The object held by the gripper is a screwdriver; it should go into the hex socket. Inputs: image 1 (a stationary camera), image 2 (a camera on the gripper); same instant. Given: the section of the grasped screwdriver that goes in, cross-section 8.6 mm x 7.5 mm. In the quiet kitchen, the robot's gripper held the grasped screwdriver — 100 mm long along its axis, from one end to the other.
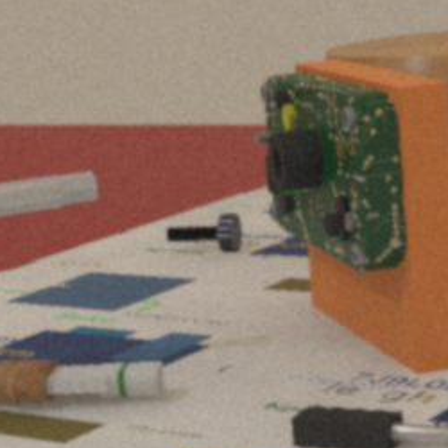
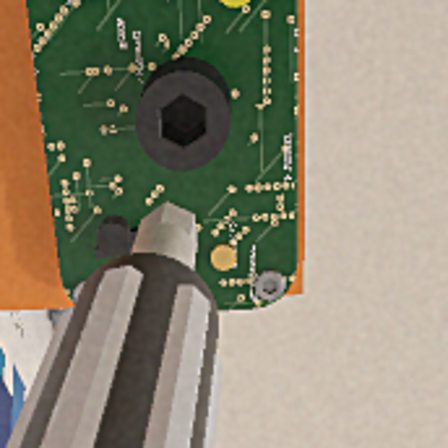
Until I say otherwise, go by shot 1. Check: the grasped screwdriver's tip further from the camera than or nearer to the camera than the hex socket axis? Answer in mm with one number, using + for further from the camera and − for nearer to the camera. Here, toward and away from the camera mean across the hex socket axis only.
-1.4
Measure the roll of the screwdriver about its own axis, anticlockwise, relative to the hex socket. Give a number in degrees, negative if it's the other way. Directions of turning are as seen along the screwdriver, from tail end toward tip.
+2.1
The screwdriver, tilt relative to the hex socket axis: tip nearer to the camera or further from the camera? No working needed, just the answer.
Nearer
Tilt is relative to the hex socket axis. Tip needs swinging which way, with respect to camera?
Away from the camera.
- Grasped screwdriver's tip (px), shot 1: [95, 185]
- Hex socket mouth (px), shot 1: [276, 163]
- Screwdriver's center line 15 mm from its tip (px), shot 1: [41, 193]
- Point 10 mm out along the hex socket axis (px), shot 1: [242, 167]
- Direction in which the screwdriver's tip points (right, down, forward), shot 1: [0.97, -0.16, 0.16]
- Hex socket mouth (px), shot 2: [182, 122]
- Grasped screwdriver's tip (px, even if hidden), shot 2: [169, 231]
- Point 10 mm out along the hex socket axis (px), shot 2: [180, 138]
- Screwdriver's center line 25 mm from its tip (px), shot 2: [153, 296]
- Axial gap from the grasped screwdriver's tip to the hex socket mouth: 52.1 mm
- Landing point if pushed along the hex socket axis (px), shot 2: [184, 130]
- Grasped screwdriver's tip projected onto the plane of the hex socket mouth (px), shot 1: [277, 162]
